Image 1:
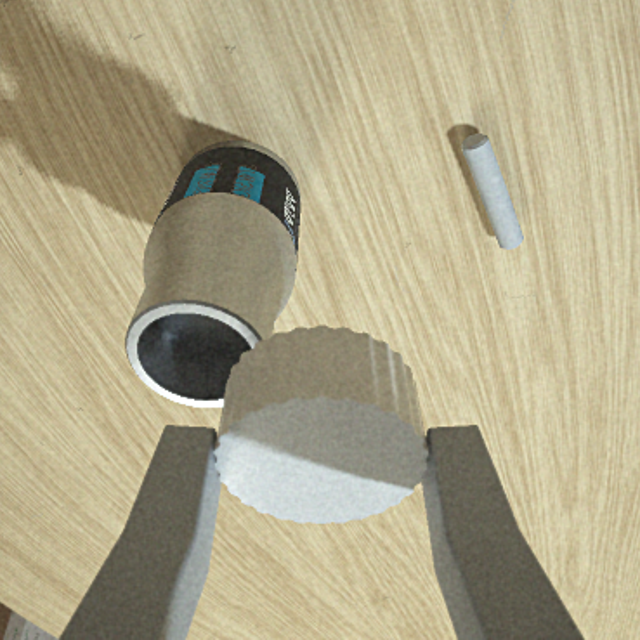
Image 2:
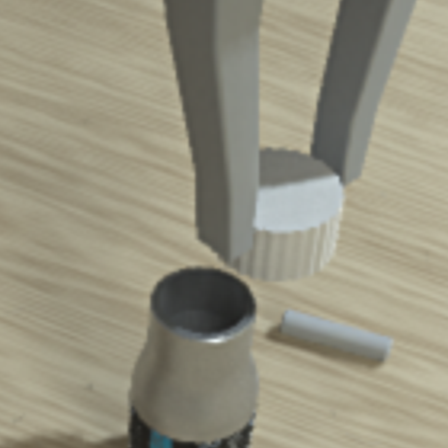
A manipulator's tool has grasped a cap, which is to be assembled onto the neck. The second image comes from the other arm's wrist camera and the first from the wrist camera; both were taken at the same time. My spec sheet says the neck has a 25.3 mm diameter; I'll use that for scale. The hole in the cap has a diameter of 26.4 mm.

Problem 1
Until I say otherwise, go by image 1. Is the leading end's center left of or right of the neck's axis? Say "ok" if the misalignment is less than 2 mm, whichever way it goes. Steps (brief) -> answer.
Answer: Leading end at [321, 398], neck at [195, 360]
Gap along the axis ≈ 7.4 mm
Pushed straight on, it lands at [321, 366]
Its miss has a component of 126.1 px right
Scale that way ≈ 5.94 px/mm
Offset = 126.1 / 5.94 = 21.2 mm
Answer: Right
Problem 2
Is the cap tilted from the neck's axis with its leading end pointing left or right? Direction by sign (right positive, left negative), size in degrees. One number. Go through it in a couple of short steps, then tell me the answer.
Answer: Leading end at [321, 398]
10 mm back along its center line: [321, 447]
If it were straight, that would be at [321, 448]
The difference has a component of 0.1 px left
At about 6.81 px/mm, that's 0.1 / 6.81 = 0.0 mm
Its back end leans asin(0.0 / 10) = 0° that way
Answer: 0
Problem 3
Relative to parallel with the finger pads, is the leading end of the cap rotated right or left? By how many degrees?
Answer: 0 degrees
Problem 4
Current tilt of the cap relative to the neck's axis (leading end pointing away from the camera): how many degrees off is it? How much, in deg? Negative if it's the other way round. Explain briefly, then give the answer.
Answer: Leading end at [321, 398]
10 mm back along its center line: [321, 447]
If it were straight, that would be at [321, 448]
The difference has a component of 1.0 px toward the camera
At about 4.19 px/mm, that's 1.0 / 4.19 = 0.2 mm
Its back end leans asin(0.2 / 10) = 1° that way, so its leading end points away from the camera
Answer: +1
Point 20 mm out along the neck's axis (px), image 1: [173, 452]
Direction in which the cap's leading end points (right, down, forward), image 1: [0.00, -0.48, 0.88]
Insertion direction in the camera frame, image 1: [0.00, -0.50, 0.87]
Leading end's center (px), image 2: [271, 238]
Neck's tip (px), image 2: [203, 302]
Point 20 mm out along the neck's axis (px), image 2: [210, 234]
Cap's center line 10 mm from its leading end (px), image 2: [276, 204]
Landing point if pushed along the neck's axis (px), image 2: [268, 263]
